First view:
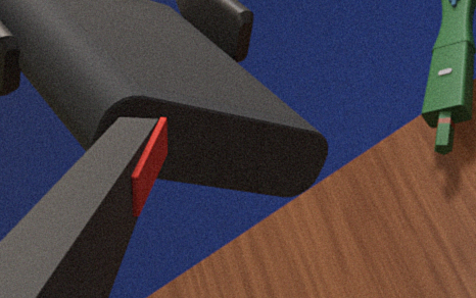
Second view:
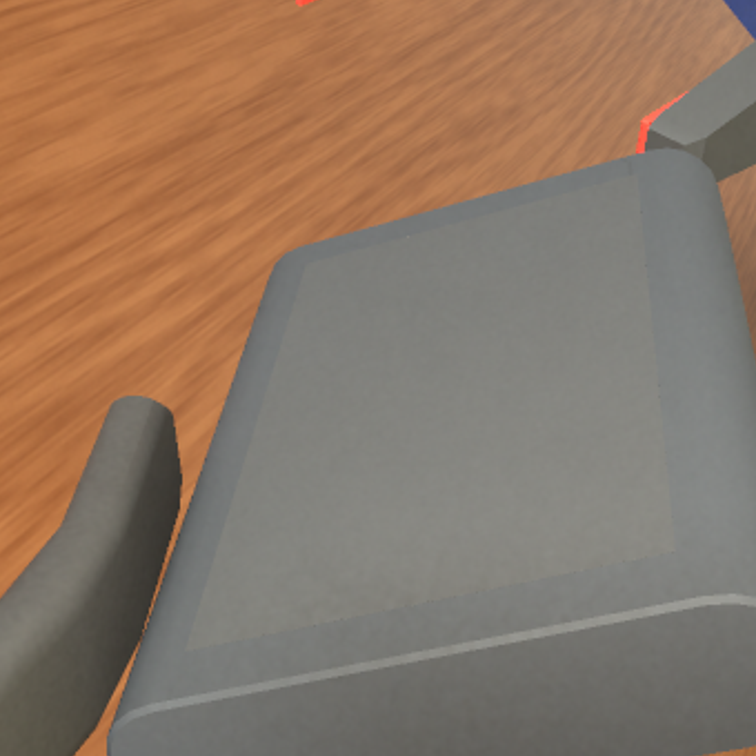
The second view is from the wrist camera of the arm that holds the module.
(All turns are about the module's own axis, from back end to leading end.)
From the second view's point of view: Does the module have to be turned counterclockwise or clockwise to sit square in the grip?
clockwise
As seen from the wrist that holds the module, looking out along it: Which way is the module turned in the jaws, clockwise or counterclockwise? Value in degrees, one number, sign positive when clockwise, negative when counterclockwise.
-18
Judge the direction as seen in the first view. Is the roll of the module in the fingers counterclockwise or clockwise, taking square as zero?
clockwise
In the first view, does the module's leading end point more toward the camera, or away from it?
toward
